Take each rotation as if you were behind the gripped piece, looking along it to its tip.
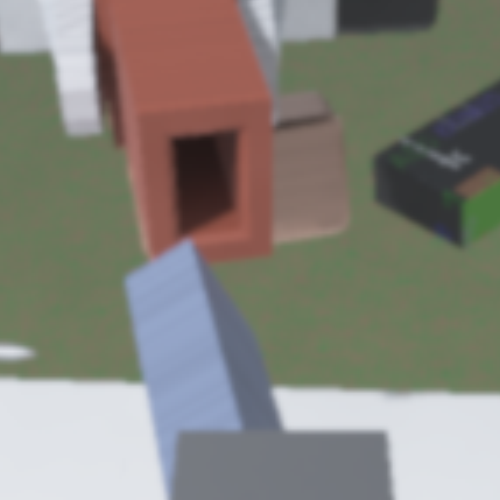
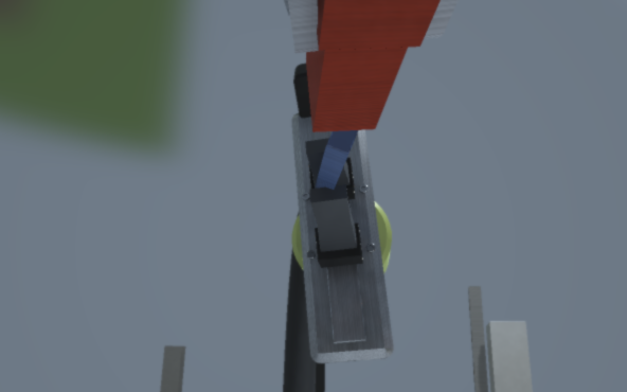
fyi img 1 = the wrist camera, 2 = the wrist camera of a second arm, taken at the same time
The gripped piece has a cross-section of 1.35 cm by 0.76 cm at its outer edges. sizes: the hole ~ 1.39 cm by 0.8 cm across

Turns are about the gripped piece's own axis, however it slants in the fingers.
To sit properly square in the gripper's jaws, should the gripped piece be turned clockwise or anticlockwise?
Clockwise
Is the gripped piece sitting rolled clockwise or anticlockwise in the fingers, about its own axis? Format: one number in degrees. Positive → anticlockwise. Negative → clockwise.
27
